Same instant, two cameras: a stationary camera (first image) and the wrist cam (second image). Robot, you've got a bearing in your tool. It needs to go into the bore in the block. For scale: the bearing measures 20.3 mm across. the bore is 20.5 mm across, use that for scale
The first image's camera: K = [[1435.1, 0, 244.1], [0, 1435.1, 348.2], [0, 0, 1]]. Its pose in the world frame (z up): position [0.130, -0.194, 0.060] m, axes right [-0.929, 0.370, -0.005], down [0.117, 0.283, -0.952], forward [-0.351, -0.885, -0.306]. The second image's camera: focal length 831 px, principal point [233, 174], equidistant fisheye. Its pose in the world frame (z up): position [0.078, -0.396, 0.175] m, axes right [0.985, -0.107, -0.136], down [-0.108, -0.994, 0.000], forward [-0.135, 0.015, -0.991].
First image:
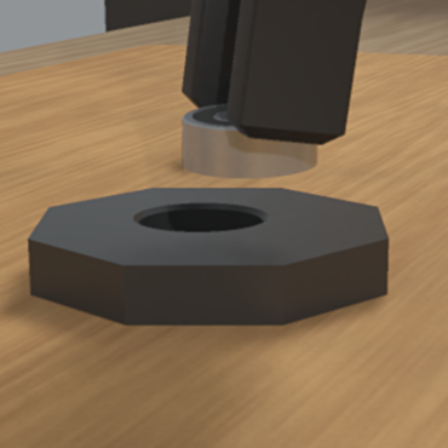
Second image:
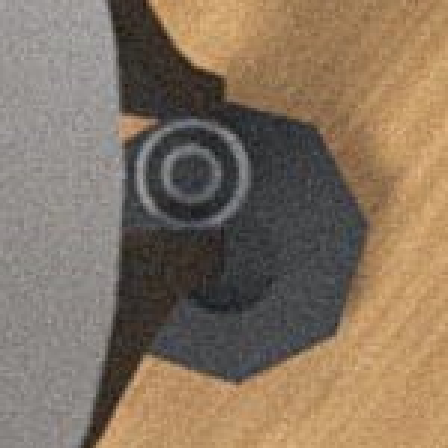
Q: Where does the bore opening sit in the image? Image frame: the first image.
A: [200, 216]
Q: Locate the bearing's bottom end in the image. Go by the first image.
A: [250, 162]
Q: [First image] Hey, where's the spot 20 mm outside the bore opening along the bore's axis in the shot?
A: [199, 94]
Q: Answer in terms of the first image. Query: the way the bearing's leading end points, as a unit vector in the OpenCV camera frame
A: [0.02, 0.94, 0.34]
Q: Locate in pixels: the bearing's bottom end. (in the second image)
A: [197, 175]
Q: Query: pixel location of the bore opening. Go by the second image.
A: [225, 261]
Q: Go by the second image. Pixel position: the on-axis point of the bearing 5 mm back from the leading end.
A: [193, 174]
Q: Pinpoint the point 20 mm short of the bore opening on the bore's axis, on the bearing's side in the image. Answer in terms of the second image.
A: [208, 272]
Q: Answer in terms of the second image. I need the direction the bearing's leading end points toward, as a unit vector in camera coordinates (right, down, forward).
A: [0.11, 0.03, 0.99]
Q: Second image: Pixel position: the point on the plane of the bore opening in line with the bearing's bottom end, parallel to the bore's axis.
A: [207, 175]
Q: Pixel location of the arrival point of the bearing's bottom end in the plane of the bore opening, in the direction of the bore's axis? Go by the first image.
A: [250, 239]
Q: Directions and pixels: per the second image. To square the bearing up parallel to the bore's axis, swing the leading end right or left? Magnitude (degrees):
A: 2° right
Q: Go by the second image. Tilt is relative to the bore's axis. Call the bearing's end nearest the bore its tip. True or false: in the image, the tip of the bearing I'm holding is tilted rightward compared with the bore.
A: False
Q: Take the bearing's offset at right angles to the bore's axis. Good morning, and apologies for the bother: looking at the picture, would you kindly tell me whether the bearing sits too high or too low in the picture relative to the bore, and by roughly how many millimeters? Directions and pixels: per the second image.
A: Too high, by 17.4 mm
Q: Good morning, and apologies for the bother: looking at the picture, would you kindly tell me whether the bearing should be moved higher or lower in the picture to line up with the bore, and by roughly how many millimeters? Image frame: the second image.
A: Lower, by 17.4 mm
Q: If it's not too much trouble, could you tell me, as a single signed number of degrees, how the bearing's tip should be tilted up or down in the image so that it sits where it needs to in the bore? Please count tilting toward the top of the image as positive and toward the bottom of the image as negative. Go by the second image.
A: +2°
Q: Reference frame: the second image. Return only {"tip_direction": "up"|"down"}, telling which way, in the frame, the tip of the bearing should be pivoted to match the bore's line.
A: {"tip_direction": "up"}
